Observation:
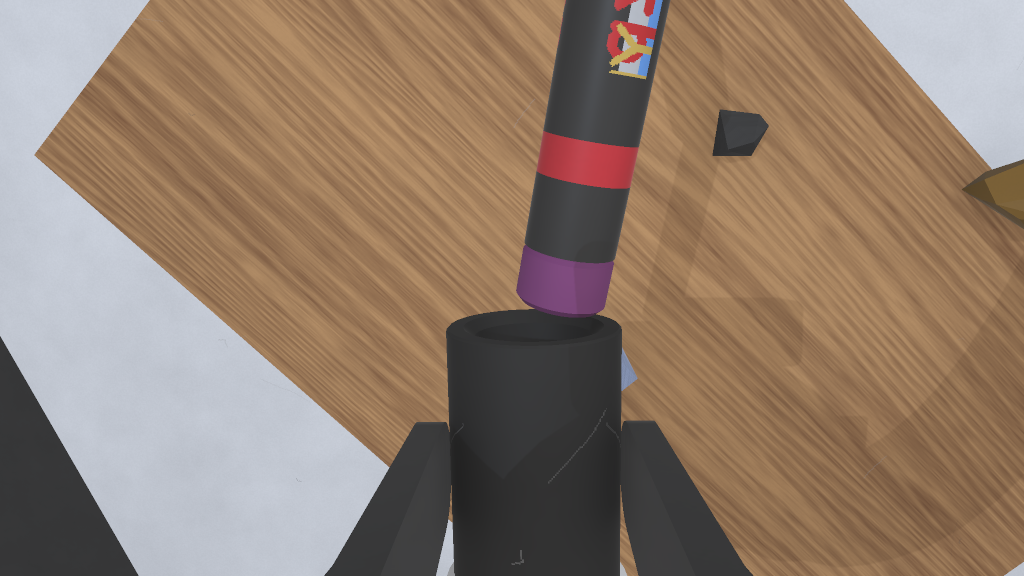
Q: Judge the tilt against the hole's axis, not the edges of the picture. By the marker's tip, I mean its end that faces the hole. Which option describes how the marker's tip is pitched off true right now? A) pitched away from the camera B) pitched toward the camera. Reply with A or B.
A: A
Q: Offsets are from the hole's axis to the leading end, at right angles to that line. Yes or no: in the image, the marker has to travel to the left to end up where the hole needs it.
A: Yes
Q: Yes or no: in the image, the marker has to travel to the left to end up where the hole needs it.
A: Yes
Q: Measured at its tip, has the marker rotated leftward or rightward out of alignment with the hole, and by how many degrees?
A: Leftward, 10°
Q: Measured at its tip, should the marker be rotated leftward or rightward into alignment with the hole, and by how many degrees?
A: Rightward, 10°
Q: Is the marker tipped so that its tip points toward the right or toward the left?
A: Its tip points toward the left.
